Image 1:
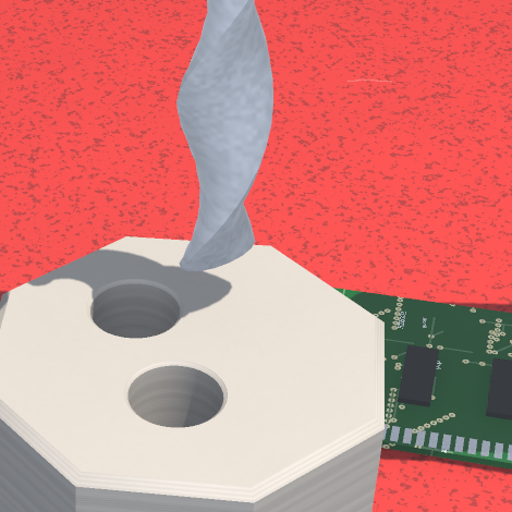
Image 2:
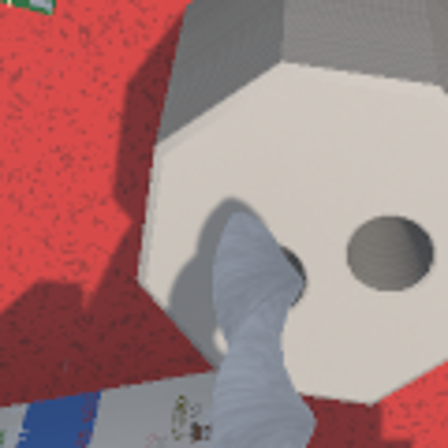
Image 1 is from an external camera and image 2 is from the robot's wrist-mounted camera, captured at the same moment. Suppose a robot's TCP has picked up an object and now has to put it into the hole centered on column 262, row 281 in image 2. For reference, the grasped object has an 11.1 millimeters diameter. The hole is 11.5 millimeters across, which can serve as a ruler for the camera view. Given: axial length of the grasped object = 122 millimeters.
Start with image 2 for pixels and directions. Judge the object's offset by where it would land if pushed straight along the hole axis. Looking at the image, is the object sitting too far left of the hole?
Yes

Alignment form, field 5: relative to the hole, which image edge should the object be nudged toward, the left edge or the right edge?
Right edge

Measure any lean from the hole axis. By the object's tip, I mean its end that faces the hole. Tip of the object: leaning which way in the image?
Left

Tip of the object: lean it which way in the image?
Right

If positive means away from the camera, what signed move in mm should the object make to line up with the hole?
+10 mm

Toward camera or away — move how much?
10 mm away from the camera.

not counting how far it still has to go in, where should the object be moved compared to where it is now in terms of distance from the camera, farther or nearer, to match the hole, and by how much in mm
farther, 10 mm
